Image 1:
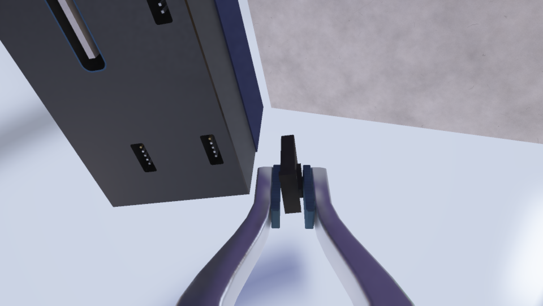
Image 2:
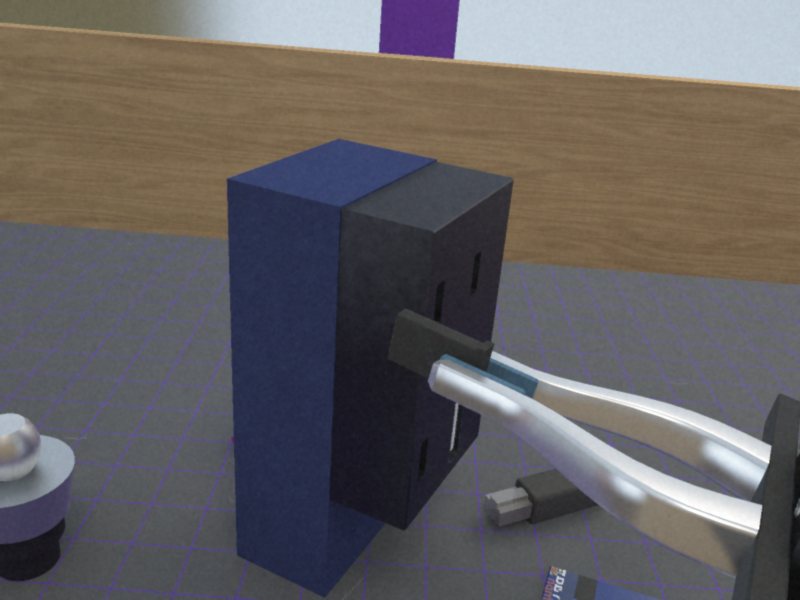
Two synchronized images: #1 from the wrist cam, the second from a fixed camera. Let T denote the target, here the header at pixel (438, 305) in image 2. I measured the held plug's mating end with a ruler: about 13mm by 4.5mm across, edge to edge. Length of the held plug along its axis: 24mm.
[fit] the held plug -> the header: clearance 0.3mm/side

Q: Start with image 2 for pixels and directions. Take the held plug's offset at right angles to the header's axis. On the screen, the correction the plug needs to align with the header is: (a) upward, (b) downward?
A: (a) upward

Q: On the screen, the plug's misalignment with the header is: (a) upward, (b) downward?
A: (b) downward

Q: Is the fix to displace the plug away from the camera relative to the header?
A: Yes

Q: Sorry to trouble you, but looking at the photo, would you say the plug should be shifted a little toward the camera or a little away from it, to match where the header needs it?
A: away

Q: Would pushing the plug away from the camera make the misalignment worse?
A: No

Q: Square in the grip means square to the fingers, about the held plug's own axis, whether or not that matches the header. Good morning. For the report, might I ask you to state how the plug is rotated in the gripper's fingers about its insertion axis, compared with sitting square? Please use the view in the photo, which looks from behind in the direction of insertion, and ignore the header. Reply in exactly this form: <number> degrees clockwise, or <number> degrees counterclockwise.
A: 8 degrees counterclockwise

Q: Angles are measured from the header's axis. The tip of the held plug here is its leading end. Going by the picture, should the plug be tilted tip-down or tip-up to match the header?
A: tip-down
